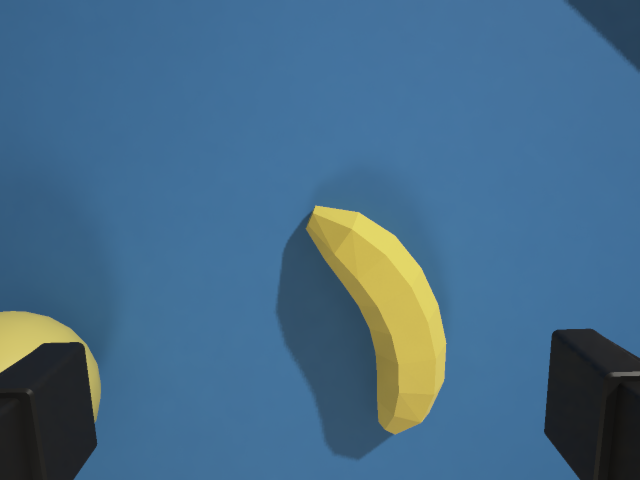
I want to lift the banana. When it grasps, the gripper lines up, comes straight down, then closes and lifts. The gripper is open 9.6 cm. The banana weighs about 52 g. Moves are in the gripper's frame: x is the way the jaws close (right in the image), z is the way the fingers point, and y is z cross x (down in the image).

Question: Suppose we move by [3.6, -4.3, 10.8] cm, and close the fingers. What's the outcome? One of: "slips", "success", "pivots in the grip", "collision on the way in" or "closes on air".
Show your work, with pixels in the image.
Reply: Open fingertips: [284, 158] and [520, 153]
Their height above the table: 1.1 cm
Way in: clear.
Between the pads: nothing. They close 1.2 cm to the side of it.
Answer: closes on air
